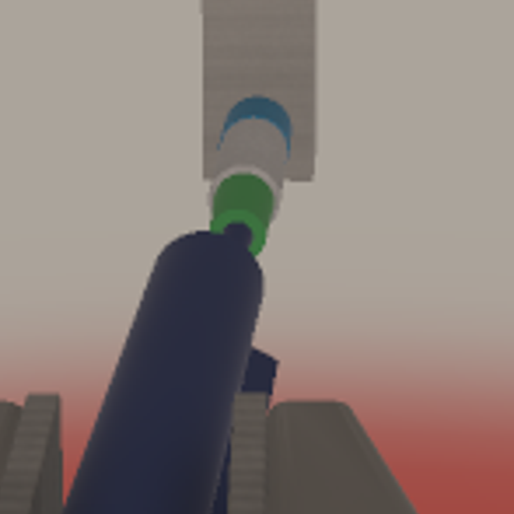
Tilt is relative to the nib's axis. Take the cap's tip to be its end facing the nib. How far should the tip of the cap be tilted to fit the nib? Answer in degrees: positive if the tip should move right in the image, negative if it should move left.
-2°
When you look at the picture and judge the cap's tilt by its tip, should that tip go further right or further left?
The tip should go further left.
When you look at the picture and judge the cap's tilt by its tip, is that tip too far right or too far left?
The tip is too far right.
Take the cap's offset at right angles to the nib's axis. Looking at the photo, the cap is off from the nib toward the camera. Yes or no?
Yes
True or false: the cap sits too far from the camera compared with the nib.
False
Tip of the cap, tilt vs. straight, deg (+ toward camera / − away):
5°
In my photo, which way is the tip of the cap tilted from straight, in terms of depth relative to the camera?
Toward the camera
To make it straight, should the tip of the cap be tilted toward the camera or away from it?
The tip should be tilted 5° away from the camera.
